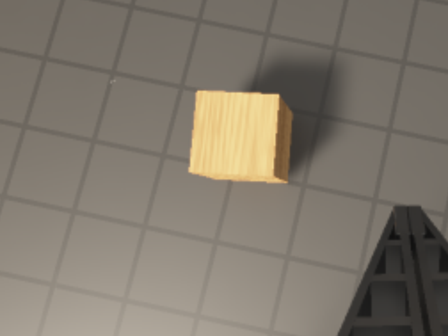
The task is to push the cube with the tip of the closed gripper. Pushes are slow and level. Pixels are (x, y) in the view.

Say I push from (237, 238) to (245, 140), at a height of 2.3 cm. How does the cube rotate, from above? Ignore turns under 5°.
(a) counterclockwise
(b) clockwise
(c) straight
c
